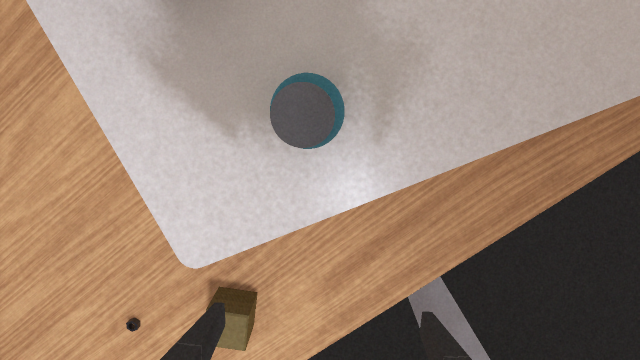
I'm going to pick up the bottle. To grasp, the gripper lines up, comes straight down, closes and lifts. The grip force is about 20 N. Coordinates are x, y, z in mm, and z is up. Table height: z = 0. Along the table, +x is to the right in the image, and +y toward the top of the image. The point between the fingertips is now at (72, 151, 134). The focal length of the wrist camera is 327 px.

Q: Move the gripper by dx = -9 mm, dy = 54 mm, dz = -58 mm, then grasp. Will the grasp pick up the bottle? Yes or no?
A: No

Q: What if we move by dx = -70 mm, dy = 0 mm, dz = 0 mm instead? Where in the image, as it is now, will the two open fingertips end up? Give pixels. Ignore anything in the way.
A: (47, 309) and (237, 318)

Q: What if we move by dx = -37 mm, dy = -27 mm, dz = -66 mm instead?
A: (201, 279) and (325, 284)

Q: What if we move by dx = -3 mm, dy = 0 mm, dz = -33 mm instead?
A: (240, 268) and (397, 275)
